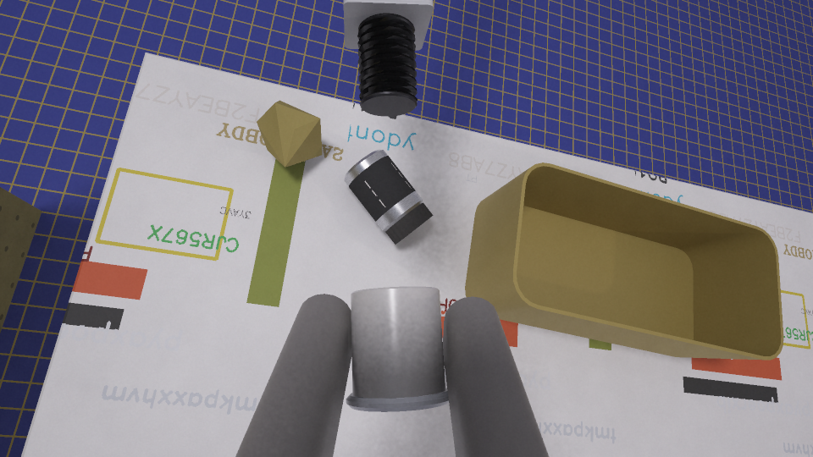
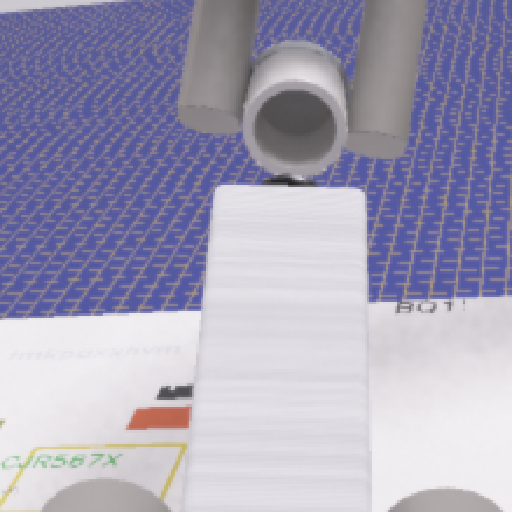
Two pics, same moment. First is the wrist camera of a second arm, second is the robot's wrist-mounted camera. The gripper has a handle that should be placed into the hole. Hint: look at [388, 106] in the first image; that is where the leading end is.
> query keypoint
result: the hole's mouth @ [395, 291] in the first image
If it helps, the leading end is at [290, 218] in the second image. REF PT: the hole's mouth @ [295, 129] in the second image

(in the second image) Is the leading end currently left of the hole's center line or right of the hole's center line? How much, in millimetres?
0.3 mm left
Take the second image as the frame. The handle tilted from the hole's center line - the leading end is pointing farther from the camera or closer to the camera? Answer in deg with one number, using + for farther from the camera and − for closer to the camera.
6
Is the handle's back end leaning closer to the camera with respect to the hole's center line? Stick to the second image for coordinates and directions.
Yes
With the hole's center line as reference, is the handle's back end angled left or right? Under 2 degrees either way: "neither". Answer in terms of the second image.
neither
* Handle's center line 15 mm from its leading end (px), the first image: [387, 54]
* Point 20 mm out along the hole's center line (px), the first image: [391, 212]
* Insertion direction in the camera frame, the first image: [0.05, 0.97, -0.22]
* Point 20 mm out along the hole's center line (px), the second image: [293, 161]
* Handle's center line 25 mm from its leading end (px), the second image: [288, 264]
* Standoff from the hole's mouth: 49.3 mm
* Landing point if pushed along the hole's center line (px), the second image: [293, 128]
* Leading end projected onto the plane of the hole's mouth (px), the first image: [396, 290]
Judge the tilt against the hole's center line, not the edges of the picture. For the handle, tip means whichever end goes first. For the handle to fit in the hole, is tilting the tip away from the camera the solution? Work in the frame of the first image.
No
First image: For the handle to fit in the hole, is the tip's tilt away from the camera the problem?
Yes
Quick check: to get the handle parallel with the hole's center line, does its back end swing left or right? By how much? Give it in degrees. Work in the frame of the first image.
0 degrees
